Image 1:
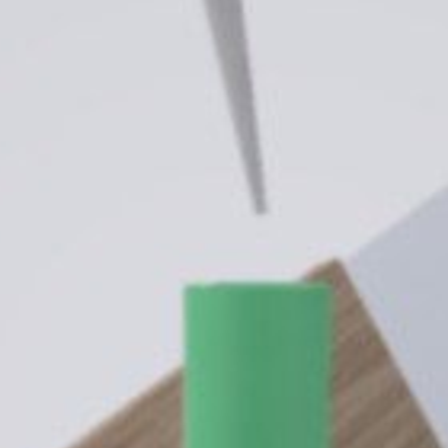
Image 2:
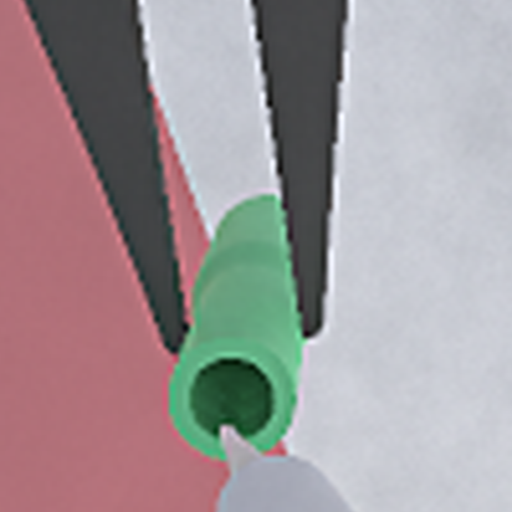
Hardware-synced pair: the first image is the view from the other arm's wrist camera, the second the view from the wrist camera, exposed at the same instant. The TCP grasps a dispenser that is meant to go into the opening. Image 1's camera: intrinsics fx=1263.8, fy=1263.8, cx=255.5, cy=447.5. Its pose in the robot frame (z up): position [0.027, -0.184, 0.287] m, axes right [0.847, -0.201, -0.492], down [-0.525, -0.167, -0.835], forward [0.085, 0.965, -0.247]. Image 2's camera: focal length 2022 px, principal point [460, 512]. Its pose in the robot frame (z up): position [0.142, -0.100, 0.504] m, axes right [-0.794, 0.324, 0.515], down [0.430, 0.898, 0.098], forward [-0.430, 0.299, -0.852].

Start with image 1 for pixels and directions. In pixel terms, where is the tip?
[261, 214]
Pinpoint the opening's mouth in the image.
[255, 284]
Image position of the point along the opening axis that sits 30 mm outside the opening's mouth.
[255, 2]
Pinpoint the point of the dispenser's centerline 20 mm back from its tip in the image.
[227, 29]
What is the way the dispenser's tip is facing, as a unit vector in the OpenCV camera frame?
[0.18, 0.96, 0.23]
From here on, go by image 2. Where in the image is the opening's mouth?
[232, 399]
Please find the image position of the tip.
[225, 431]
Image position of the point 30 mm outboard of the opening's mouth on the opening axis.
[215, 465]
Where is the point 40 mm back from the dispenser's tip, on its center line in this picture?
[266, 497]
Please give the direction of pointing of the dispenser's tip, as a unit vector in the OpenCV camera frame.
[-0.22, -0.21, 0.95]
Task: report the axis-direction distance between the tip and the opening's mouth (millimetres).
7.7 mm
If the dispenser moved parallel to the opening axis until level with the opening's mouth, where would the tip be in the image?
[229, 415]
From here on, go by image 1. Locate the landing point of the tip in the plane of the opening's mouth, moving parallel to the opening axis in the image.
[261, 284]
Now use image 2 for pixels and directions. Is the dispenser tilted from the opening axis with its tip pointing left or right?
left
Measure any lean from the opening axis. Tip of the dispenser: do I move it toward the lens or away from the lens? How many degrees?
Toward the lens, 7°
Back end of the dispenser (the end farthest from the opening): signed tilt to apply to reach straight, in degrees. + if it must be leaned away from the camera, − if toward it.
7°
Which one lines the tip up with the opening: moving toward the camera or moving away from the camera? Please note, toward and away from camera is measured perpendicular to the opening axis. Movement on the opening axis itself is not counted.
toward
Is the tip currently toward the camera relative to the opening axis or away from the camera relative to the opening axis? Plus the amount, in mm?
away, 2.1 mm
